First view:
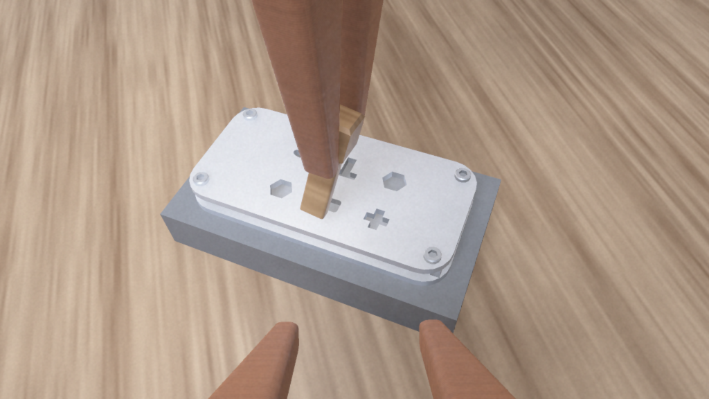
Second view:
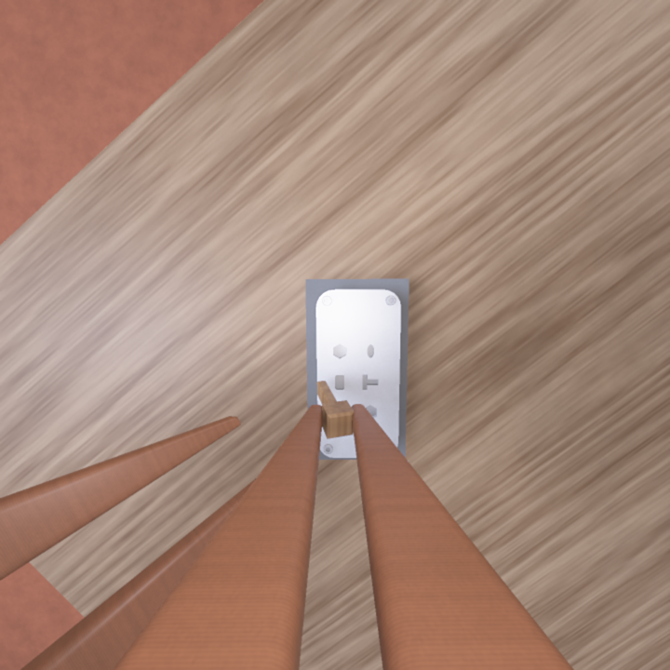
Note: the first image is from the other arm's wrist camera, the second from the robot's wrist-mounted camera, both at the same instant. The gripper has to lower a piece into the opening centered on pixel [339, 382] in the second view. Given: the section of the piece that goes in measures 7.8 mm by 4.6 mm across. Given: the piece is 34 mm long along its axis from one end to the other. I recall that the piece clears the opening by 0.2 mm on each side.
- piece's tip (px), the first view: (313, 210)
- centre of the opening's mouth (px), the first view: (327, 203)
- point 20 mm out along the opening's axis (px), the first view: (322, 162)
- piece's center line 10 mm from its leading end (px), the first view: (320, 185)
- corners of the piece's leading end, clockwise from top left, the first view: (305, 200), (328, 210), (322, 220), (298, 209)
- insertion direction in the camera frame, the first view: [0.03, 0.62, 0.79]
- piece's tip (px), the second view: (321, 387)
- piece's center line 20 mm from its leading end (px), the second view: (331, 407)
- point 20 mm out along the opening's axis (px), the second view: (340, 393)
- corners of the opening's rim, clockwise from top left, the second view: (335, 374), (344, 374), (344, 389), (335, 389)
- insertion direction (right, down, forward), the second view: [0.00, -0.10, 1.00]
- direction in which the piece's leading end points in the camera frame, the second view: [-0.27, -0.27, 0.92]
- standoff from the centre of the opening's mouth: 8.6 mm
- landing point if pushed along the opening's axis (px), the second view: (322, 383)
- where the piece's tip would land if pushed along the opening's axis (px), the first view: (316, 226)

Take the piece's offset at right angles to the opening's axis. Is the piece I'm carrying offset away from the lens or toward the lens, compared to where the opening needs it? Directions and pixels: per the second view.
It's offset away from the lens.

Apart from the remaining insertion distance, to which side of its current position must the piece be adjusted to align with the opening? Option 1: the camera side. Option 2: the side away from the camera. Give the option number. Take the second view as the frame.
1

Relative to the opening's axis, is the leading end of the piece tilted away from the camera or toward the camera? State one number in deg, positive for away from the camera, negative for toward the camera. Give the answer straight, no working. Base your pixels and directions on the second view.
-9.7

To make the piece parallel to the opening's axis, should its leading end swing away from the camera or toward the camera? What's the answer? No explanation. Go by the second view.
away

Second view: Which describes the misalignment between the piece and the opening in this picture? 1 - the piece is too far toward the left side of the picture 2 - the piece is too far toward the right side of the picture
1

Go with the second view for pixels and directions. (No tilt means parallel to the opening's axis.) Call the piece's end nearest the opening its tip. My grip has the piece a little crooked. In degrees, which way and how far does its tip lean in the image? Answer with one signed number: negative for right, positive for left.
16.1°

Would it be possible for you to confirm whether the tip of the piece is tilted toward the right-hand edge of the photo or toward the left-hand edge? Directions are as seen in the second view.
It is tilted toward the left-hand edge.

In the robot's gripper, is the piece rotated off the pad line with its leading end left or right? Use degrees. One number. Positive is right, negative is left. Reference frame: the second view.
-15.4

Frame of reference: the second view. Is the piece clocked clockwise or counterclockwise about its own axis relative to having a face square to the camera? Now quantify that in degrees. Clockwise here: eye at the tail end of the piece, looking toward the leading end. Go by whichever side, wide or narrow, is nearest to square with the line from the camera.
clockwise, 23.8°
